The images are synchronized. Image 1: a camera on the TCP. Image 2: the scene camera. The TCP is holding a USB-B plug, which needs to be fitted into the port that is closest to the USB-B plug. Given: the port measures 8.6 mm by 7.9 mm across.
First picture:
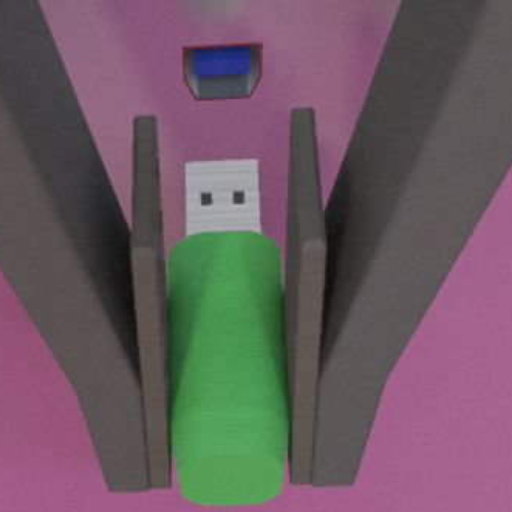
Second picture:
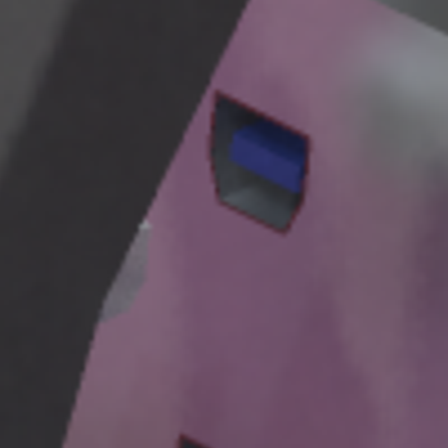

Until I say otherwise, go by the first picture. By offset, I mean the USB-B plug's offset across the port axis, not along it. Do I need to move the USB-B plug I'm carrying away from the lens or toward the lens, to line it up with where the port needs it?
I need to move it toward the lens.
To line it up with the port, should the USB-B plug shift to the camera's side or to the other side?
the camera's side
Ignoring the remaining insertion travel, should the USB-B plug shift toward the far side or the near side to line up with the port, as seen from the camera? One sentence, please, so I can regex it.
It should shift toward the near side.
